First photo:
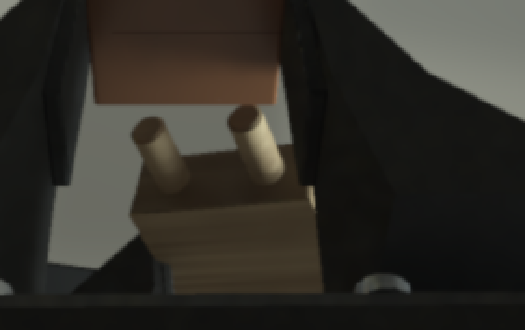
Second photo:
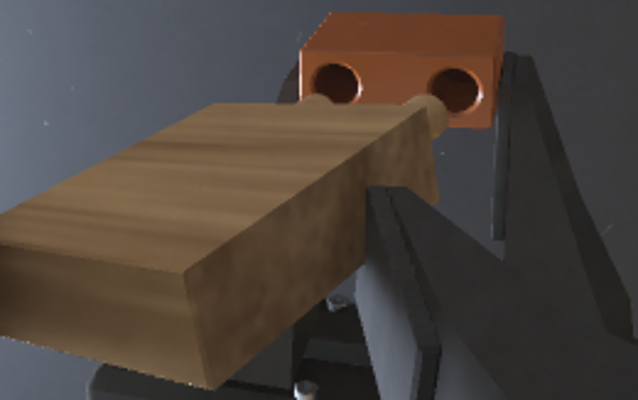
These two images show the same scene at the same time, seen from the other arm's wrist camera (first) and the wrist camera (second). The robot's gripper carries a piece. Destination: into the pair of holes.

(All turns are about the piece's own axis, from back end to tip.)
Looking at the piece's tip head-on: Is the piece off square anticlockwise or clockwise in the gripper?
Clockwise
